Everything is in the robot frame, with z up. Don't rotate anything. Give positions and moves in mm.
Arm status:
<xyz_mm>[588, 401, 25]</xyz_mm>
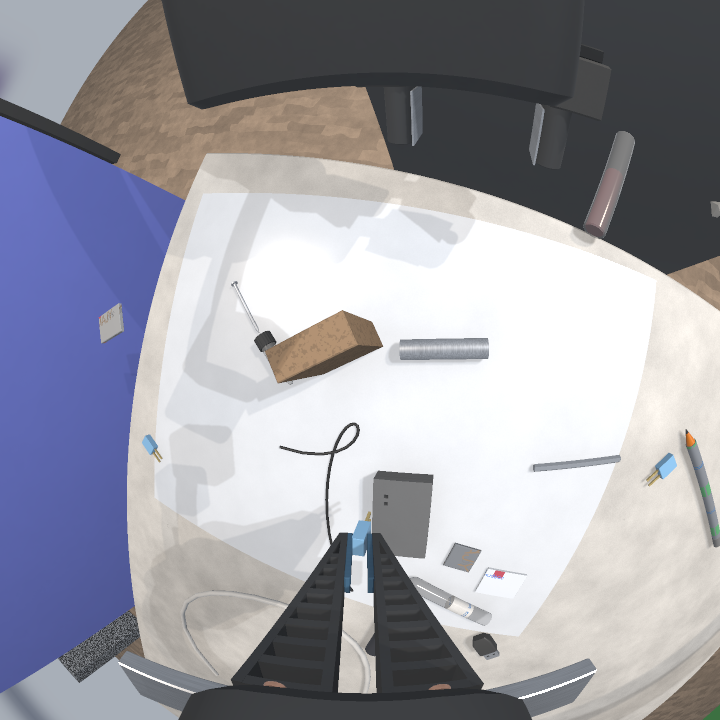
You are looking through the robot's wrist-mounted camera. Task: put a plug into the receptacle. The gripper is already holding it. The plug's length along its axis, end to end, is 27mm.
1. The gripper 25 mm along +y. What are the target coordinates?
[588, 426, 25]
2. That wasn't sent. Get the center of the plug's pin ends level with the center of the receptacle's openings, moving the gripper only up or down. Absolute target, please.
[588, 401, -3]
